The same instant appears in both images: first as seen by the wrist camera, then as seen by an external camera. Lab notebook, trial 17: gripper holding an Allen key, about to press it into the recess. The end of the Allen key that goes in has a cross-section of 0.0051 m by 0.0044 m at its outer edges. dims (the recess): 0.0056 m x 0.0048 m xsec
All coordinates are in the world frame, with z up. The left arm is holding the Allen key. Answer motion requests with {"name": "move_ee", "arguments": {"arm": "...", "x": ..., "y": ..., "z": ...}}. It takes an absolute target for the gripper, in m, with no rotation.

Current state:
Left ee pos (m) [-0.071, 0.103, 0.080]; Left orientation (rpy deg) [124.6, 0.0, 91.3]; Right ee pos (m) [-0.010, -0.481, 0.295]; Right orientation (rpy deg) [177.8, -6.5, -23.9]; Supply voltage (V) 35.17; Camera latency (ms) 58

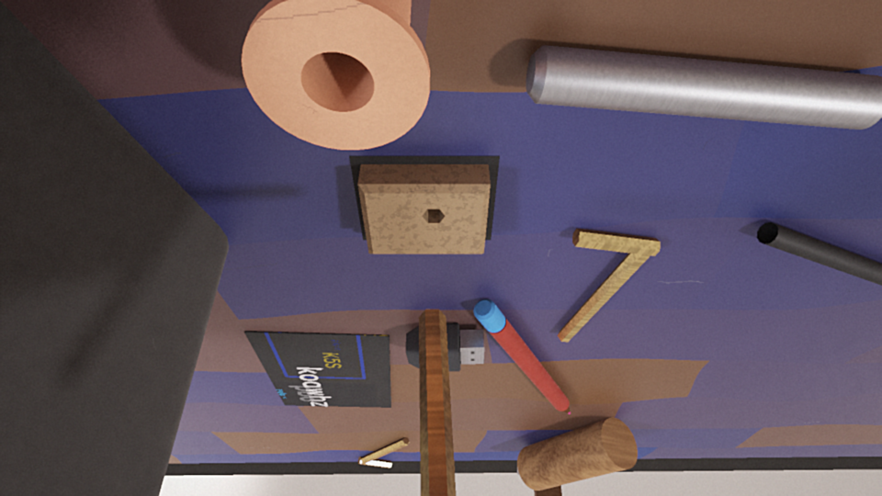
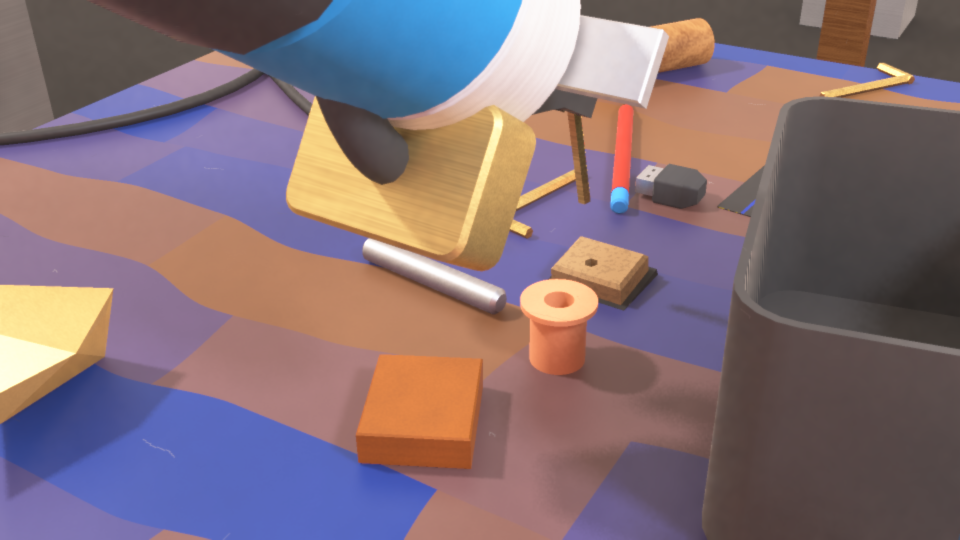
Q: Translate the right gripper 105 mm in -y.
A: {"name": "move_ee", "arguments": {"arm": "right", "x": -0.010, "y": -0.586, "z": 0.295}}
